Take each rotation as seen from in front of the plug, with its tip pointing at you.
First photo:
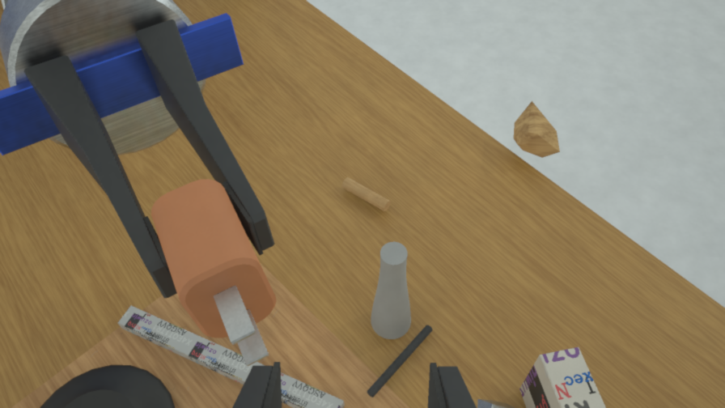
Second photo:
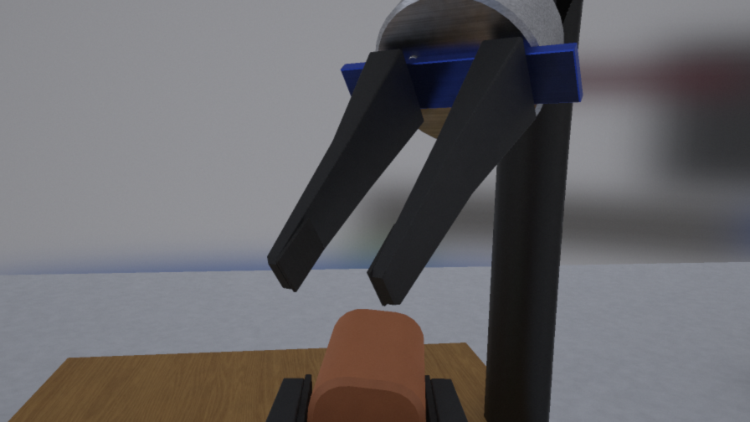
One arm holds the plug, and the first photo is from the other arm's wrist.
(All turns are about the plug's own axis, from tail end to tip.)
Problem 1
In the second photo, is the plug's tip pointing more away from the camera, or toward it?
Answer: Away
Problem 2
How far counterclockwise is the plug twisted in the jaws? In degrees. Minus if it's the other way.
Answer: 4
